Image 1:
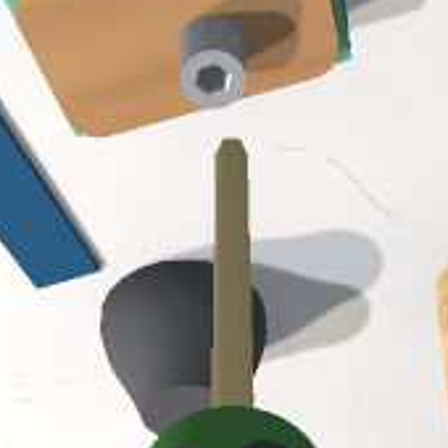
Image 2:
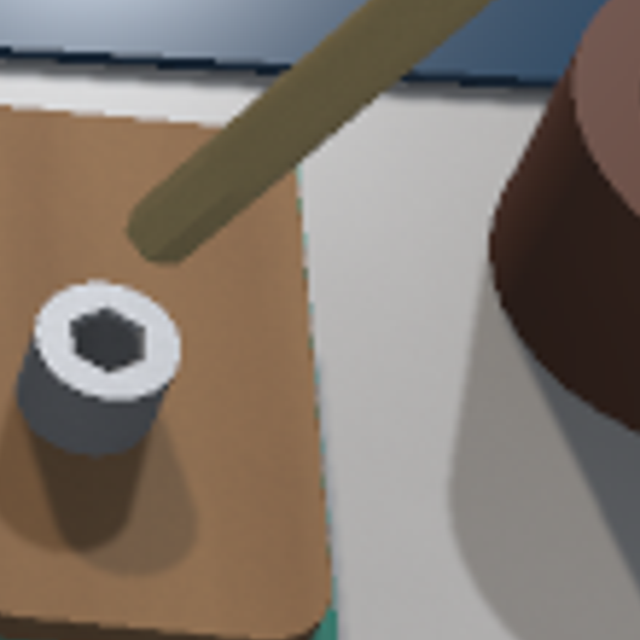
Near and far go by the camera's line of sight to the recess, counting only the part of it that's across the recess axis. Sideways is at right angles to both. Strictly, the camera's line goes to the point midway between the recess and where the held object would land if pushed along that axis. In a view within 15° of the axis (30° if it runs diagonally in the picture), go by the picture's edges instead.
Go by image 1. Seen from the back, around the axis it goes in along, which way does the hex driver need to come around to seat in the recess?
Counterclockwise
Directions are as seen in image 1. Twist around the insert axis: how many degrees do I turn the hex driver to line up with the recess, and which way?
17°, counterclockwise
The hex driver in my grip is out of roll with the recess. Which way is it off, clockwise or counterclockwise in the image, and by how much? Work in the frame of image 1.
Clockwise, by 17°.
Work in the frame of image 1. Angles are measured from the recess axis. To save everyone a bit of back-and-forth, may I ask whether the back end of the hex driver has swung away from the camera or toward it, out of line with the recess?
Toward
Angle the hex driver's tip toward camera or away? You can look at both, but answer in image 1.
toward
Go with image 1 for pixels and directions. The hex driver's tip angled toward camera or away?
away
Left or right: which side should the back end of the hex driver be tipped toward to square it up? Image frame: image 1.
Right
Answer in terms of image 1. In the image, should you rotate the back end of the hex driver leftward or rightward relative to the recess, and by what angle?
Rightward, 2°
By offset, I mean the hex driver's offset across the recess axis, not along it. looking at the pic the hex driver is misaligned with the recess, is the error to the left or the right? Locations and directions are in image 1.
to the right
